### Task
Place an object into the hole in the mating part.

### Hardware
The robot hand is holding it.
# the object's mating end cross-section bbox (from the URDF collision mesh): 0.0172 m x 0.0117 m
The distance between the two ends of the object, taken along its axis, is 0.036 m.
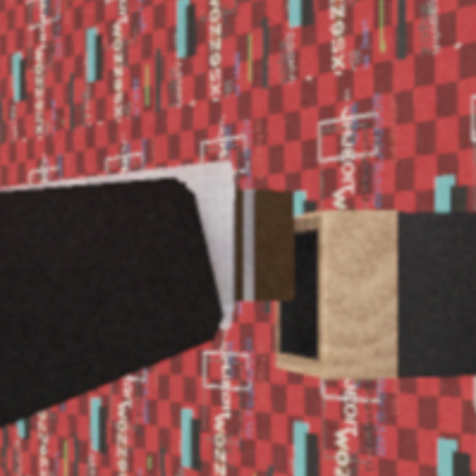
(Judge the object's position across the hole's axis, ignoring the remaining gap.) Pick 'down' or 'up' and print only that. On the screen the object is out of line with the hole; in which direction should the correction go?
down

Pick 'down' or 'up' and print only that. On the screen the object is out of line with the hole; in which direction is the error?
up
